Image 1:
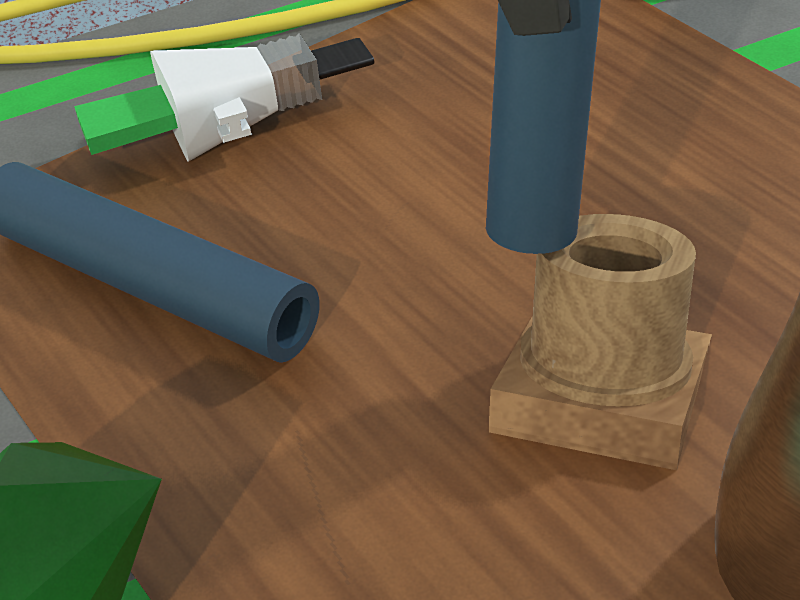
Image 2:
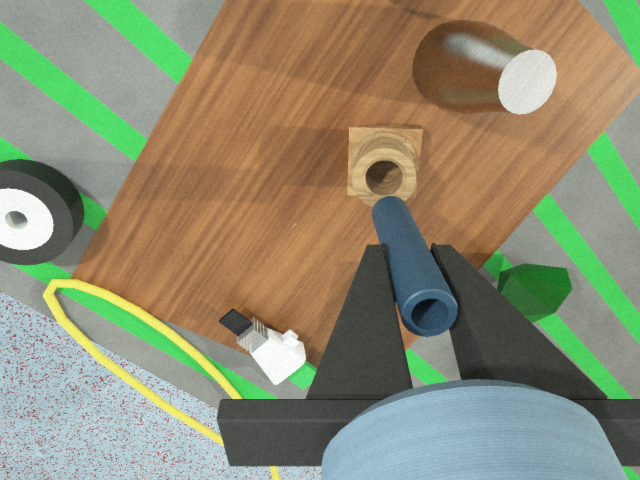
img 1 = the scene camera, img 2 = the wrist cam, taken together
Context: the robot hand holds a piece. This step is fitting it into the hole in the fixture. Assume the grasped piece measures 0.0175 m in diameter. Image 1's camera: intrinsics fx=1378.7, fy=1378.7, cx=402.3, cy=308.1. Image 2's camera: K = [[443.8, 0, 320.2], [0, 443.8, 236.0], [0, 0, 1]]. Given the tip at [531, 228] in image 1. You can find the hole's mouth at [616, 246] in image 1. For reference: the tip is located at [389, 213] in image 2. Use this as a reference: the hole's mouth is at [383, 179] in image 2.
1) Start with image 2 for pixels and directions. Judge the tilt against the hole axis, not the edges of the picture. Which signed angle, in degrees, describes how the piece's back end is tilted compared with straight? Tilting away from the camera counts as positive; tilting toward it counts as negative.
-2°
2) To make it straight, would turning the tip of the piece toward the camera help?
Yes
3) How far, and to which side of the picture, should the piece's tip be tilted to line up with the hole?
7° to the right
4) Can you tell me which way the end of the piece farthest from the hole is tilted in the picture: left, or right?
Right
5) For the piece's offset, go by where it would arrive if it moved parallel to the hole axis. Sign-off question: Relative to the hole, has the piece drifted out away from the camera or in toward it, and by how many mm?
Out away from the camera, 16.1 mm
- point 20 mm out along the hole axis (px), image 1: [625, 148]
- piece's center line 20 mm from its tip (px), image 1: [538, 135]
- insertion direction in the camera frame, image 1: [-0.01, 0.88, 0.47]
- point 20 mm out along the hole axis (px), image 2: [384, 194]
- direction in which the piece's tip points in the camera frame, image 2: [0.00, -0.41, 0.91]
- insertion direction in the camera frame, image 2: [0.12, -0.44, 0.89]
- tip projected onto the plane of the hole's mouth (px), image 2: [389, 210]
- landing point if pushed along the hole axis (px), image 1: [530, 241]
